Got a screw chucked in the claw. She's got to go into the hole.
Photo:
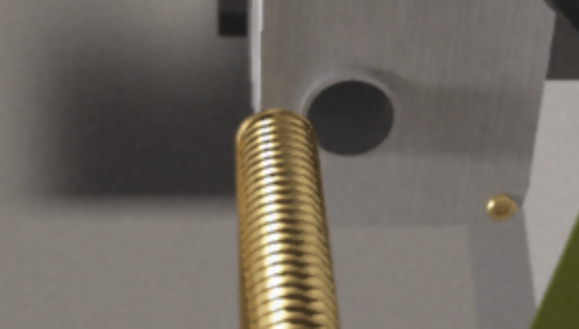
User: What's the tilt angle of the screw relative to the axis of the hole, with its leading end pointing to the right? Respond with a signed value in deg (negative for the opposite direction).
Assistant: 0.0

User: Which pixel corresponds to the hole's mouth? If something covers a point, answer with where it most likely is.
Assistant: (350, 118)

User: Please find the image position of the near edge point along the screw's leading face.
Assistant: (272, 109)

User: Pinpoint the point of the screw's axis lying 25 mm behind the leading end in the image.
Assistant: (281, 213)

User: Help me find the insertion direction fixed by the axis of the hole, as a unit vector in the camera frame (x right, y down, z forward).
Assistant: [0.00, -0.54, 0.84]

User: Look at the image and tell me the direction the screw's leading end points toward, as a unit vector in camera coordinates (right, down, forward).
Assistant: [0.00, -0.54, 0.84]

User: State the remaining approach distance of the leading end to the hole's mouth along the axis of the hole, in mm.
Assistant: 7.8 mm

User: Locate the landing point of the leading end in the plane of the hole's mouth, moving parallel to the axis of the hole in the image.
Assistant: (275, 121)
